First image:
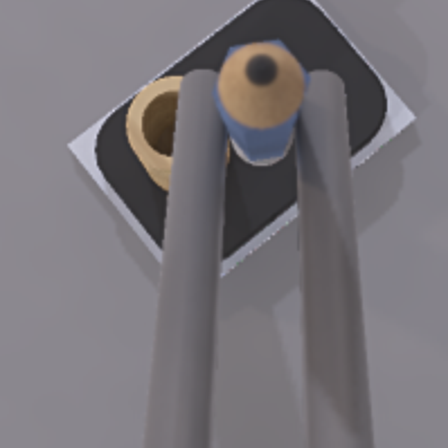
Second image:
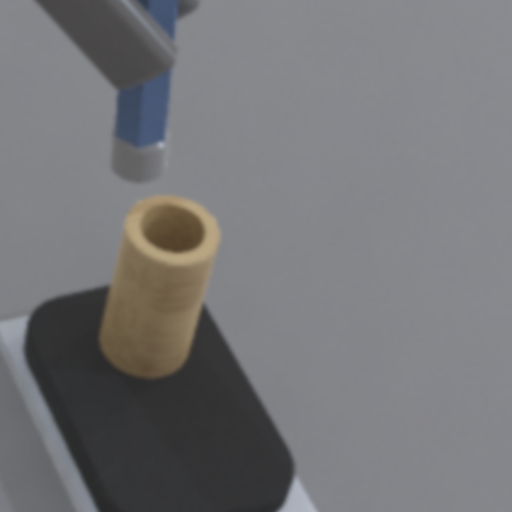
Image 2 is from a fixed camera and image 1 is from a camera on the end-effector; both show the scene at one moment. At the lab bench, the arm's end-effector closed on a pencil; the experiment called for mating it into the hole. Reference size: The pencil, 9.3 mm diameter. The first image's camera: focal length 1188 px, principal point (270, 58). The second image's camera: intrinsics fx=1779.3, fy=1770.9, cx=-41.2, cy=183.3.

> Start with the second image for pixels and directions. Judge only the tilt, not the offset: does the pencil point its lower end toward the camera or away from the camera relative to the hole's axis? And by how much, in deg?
Toward, 1 degree

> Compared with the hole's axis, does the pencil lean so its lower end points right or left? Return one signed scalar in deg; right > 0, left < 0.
6

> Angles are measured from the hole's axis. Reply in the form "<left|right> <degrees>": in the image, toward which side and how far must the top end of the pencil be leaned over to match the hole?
right 6

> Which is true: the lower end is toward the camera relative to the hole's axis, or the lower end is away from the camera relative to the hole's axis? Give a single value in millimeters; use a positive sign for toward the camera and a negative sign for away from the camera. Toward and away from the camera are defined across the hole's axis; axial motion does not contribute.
14.4

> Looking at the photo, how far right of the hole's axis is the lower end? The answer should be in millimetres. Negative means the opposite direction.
-8.1

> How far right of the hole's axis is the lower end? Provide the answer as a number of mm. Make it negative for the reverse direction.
-8.1
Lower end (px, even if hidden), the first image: (262, 135)
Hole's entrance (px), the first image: (175, 123)
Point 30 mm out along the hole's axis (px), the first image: (161, 87)
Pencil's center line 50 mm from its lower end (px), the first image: (261, 105)
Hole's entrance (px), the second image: (172, 228)
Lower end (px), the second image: (138, 167)
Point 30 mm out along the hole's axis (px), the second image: (202, 108)
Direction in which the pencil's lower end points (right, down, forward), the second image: [0.02, 0.72, 0.69]
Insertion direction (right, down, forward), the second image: [-0.08, 0.69, 0.72]
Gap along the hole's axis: 27.1 mm
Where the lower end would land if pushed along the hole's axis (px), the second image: (114, 275)
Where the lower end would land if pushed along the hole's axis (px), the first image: (261, 161)
